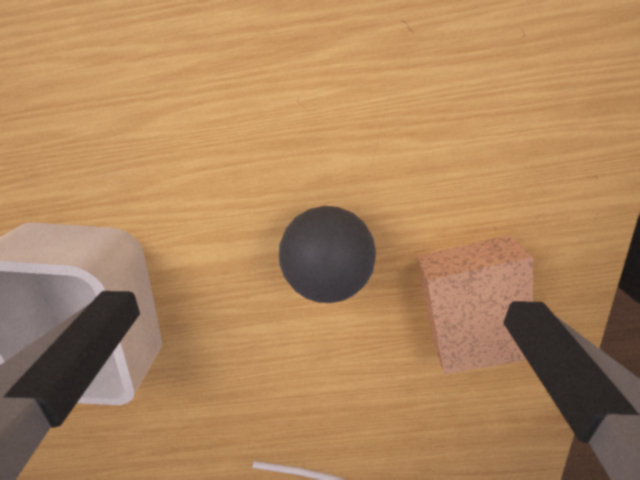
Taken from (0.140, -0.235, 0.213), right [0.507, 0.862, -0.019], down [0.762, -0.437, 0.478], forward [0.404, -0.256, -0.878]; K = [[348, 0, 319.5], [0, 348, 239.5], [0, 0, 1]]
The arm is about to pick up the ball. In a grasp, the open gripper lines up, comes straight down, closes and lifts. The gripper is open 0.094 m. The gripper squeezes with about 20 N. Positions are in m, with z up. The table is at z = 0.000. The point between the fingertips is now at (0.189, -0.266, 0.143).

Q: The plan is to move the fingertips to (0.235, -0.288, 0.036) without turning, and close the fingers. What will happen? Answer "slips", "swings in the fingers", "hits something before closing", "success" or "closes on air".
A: success
